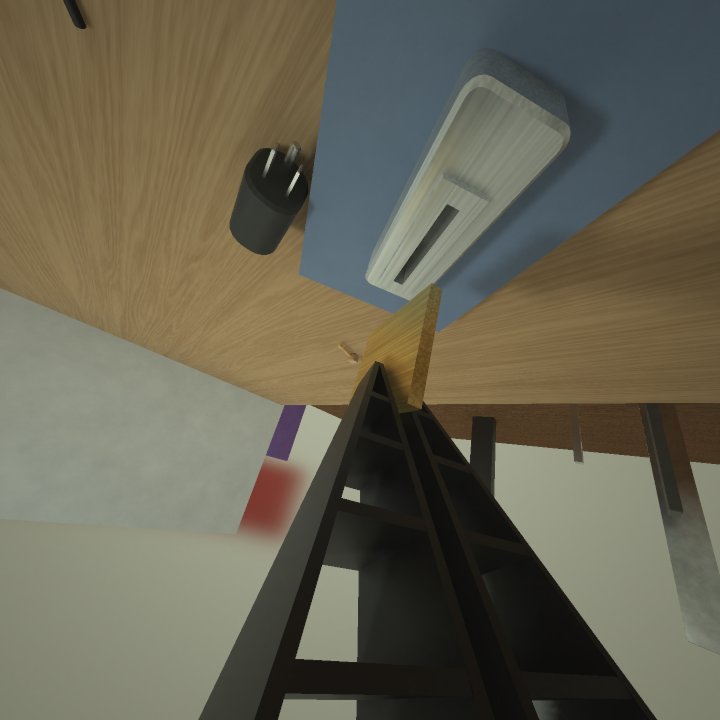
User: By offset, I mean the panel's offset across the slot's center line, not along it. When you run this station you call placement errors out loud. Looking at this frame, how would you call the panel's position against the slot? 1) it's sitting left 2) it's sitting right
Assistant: 1

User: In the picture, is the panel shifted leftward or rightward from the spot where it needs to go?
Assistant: It's shifted leftward.

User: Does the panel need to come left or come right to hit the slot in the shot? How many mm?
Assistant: Right, 3.3 mm

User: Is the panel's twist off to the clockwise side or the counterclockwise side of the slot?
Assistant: clockwise

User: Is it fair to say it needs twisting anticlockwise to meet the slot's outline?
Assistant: Yes

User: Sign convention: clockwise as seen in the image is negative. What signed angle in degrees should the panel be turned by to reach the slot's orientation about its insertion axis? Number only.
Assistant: 7

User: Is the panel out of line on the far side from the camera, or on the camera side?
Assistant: On the far side from the camera, 3.6 mm.

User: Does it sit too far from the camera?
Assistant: Yes.
